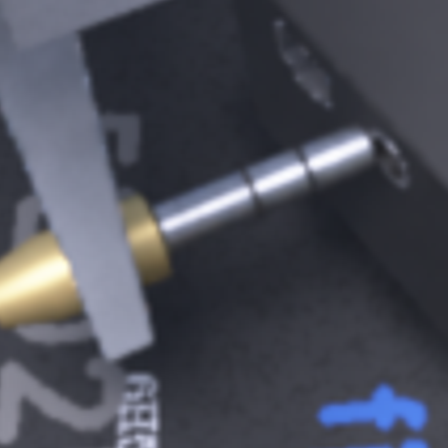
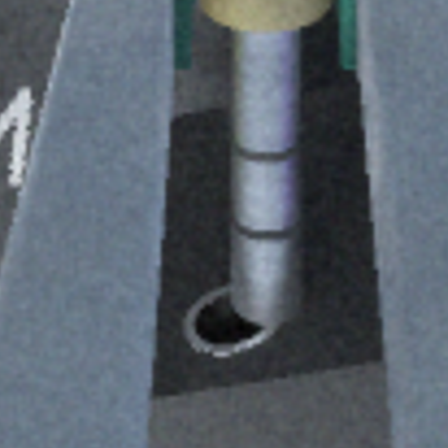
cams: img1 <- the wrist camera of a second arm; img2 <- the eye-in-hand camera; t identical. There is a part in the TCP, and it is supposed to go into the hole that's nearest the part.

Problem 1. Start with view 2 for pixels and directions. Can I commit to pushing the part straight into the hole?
Not yet. Tilt the part's rear end 10° left and 3° farther from the camera, pivoting on its tip. Move the part 3.2 mm left and 0.8 mm farther from the camera. Then guide it straight in.
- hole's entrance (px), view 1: (388, 158)
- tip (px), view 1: (370, 143)
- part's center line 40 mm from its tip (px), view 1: (77, 266)
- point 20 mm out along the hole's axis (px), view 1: (260, 240)
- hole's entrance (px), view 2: (233, 317)
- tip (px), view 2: (268, 308)
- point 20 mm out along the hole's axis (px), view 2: (186, 116)
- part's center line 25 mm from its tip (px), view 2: (266, 50)
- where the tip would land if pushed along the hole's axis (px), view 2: (270, 314)
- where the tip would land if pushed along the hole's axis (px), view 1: (374, 141)
